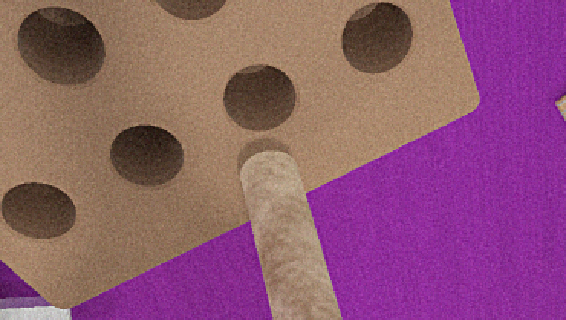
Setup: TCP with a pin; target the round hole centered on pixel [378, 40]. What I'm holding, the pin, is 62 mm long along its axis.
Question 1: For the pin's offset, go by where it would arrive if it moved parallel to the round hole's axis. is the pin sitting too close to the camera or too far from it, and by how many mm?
too far from the camera, 12.0 mm

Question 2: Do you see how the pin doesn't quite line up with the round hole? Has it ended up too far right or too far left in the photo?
It's ended up too far left.

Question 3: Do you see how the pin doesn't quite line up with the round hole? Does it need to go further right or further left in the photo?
It needs to go further right.

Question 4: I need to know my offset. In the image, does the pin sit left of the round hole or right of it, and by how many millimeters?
Left of it, 25.9 mm

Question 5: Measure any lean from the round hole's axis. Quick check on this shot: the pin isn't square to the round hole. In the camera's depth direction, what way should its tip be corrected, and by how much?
Away from the camera, 8°

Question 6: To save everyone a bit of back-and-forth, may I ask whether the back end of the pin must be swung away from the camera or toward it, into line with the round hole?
Toward
